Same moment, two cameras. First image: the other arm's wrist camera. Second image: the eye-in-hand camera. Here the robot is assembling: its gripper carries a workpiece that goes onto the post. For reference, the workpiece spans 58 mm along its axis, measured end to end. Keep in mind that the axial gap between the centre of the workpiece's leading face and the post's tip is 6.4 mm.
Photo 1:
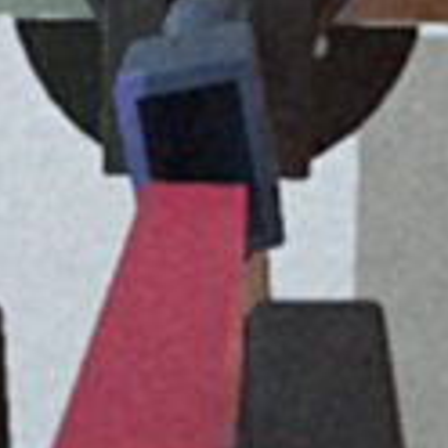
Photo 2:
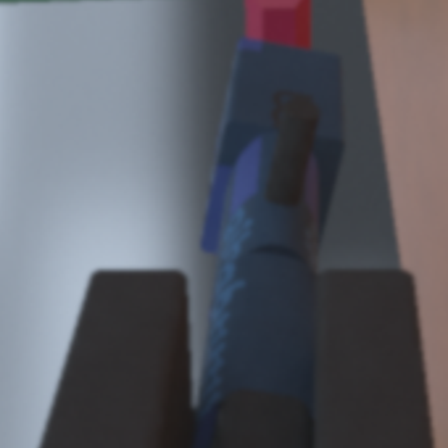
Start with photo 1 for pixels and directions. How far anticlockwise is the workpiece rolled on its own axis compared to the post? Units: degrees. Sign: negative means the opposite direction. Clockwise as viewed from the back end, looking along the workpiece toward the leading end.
-12
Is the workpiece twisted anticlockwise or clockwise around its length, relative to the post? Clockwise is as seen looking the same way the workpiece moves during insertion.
Clockwise
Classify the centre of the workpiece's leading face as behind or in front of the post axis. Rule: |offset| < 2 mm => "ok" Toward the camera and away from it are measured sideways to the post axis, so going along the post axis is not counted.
In front
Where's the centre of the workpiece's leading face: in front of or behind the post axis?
In front
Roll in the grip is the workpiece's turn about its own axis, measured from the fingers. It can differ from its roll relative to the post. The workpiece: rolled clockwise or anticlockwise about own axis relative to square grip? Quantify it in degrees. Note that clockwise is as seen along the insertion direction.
Clockwise, 12°
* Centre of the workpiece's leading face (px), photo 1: (200, 164)
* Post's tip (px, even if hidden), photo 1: (195, 253)
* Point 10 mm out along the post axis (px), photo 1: (203, 212)
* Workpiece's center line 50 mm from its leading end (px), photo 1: (210, 42)
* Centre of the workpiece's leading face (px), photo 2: (277, 104)
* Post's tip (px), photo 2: (278, 37)
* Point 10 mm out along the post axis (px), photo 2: (278, 83)
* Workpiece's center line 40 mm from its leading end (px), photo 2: (256, 403)
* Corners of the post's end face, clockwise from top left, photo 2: (261, 8), (294, 7), (295, 65), (262, 66)
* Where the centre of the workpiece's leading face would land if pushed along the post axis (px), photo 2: (277, 73)
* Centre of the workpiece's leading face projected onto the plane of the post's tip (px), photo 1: (194, 188)
